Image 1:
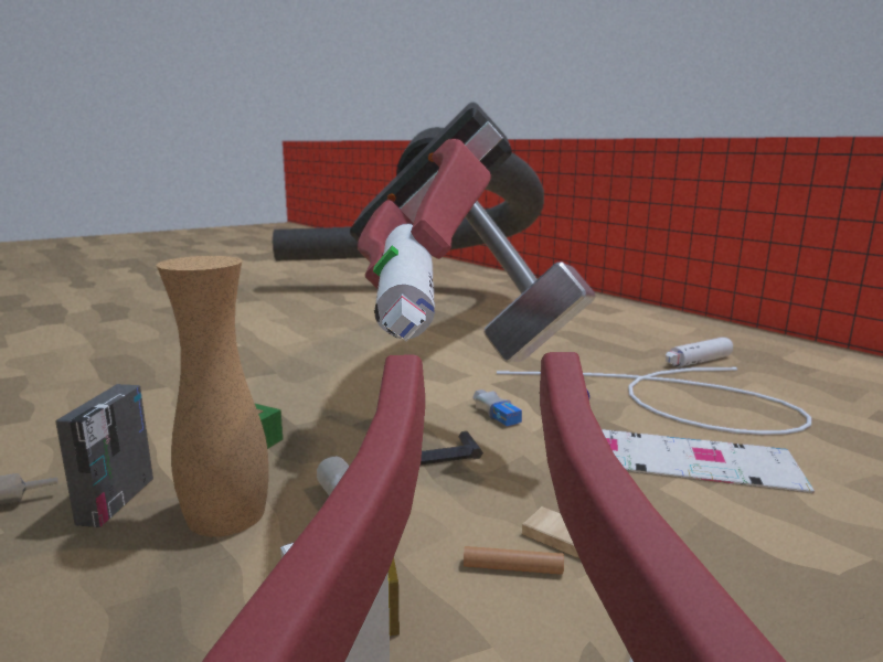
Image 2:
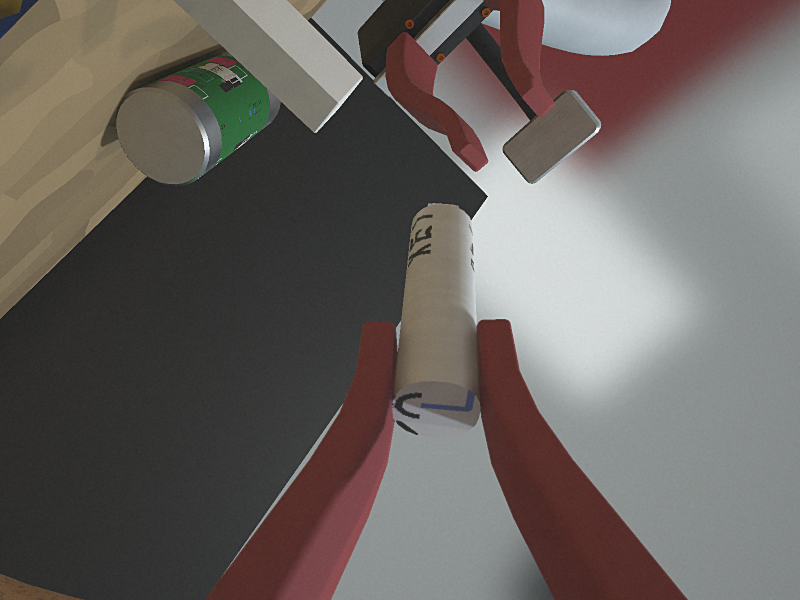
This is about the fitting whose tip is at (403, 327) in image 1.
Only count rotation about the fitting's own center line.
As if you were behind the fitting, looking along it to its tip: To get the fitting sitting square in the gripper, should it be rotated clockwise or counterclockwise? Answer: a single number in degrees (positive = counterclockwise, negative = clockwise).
5.7
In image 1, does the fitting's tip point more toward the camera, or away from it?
toward
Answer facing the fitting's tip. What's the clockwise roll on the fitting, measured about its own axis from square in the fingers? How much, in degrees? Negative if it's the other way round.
-5.7
